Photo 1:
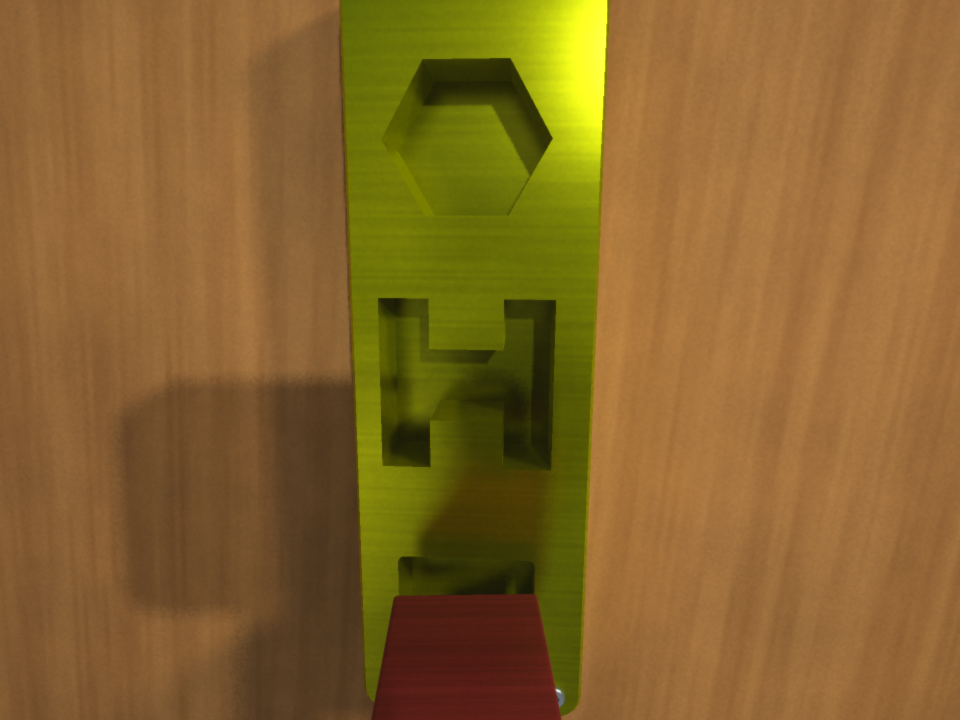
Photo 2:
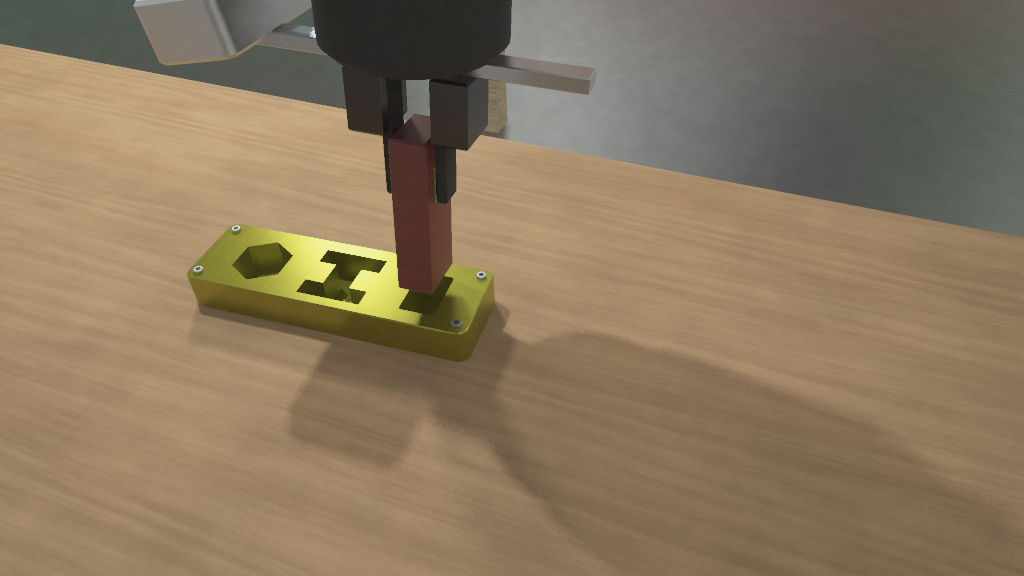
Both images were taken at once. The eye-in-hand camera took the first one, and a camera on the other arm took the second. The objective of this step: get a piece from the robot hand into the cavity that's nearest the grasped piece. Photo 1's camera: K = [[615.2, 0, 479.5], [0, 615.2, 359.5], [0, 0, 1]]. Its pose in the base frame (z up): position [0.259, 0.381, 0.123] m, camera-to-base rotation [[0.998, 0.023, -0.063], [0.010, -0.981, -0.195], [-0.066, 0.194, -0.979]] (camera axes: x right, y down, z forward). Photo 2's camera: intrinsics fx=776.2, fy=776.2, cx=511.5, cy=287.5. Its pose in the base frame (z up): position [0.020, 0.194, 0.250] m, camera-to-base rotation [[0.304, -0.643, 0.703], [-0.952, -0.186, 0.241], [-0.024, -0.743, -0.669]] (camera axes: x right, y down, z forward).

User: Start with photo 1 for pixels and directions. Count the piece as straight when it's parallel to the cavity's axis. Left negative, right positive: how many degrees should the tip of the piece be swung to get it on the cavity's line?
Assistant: 5°

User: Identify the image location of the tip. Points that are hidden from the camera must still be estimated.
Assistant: [465, 631]

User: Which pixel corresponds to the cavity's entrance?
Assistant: [465, 598]

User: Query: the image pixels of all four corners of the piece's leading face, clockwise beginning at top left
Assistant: [398, 596], [532, 595], [530, 664], [400, 666]

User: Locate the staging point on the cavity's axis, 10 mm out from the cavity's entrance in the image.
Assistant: [460, 631]

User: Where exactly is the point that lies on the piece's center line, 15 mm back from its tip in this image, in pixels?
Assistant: [466, 695]

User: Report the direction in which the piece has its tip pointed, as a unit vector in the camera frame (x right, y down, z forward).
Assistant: [-0.03, -0.22, 0.97]

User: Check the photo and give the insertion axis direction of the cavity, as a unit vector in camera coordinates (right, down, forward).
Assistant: [0.07, -0.19, 0.98]

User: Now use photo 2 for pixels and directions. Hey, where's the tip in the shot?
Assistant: [426, 276]

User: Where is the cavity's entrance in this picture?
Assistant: [426, 293]

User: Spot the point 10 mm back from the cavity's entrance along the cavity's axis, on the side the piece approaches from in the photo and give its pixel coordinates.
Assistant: [424, 276]

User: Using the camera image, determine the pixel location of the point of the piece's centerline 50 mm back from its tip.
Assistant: [421, 175]

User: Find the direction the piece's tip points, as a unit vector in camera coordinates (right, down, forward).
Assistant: [-0.03, 0.79, 0.61]

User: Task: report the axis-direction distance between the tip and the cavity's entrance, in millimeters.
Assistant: 9.3 mm

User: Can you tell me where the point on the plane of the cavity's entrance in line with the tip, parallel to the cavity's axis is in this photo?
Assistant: [428, 291]

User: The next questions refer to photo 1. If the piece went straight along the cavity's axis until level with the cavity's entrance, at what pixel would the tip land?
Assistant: [470, 600]
